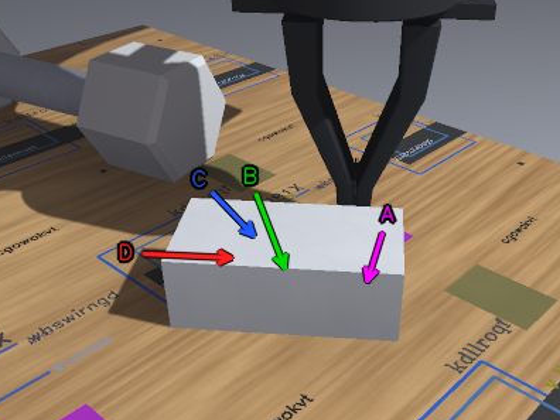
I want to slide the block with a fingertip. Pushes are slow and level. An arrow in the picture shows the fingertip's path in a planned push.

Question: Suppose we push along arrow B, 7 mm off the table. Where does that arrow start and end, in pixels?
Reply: From (256, 194) to (284, 267)

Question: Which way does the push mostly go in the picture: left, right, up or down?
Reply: down

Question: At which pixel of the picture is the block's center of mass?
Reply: (289, 266)

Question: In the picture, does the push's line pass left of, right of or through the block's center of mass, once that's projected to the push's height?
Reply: Through it

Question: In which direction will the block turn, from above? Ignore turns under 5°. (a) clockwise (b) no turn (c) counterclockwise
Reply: b
